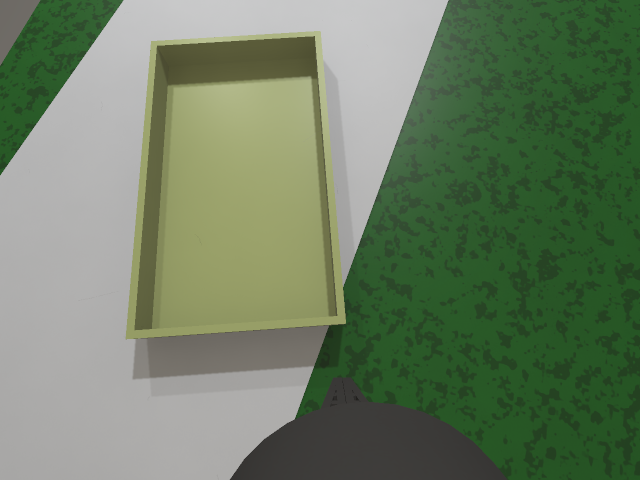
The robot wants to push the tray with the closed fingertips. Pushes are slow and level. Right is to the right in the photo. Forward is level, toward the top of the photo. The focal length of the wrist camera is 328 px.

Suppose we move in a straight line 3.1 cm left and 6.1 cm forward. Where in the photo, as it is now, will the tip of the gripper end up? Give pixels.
[283, 265]

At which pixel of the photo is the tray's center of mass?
[242, 176]

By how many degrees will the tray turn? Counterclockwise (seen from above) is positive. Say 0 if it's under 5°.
0

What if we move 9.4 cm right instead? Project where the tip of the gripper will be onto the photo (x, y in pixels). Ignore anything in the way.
[530, 384]

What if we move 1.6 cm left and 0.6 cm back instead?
[309, 397]

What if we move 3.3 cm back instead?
[343, 458]
